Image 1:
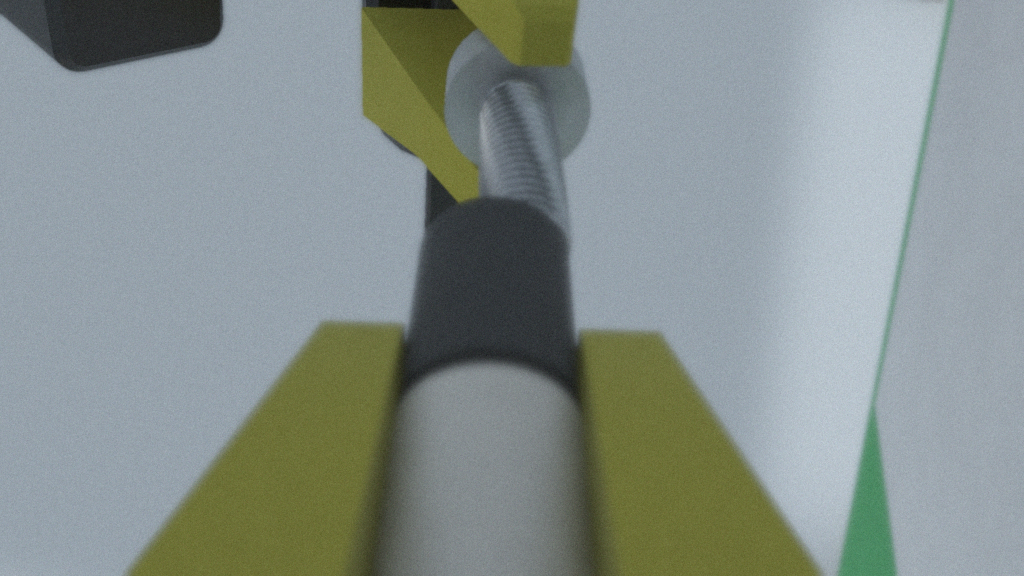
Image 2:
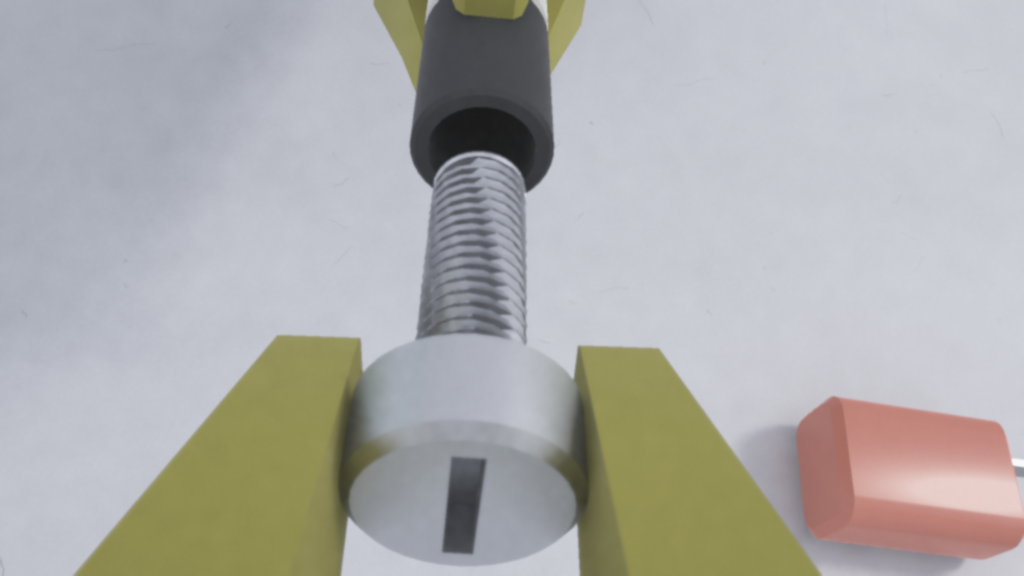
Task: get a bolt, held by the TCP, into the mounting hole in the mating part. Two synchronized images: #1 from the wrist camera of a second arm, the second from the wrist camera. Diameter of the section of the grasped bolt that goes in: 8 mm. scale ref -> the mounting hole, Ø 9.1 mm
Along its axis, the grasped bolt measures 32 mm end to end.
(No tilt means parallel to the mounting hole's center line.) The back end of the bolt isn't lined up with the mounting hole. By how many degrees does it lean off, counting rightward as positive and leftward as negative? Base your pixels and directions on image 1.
-2°
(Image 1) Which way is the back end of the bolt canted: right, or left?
It's canted left.
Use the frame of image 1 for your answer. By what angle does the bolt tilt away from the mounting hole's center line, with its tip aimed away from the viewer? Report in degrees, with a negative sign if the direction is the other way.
+1
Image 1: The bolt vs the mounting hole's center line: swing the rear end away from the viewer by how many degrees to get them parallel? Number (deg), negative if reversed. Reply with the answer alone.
+1
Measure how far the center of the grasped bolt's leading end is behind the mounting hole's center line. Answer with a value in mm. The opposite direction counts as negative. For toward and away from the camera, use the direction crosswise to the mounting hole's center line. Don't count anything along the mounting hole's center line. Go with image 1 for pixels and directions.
+0.1
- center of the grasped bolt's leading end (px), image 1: (526, 249)
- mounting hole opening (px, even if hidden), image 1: (494, 257)
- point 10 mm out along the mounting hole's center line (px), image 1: (496, 192)
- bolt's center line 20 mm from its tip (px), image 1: (519, 132)
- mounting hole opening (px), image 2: (481, 152)
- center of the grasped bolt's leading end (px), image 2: (479, 186)
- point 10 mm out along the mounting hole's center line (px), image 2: (478, 232)
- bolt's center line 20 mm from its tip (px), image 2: (470, 363)
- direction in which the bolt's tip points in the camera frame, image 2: [0.01, -0.69, 0.72]
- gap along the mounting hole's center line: 1.3 mm
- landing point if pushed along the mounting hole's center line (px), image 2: (479, 176)
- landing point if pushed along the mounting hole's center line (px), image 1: (526, 258)
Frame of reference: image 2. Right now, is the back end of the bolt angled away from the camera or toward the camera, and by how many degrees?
Toward the camera, 2 degrees
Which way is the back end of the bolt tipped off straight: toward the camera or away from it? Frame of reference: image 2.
The back end is tipped toward the camera.
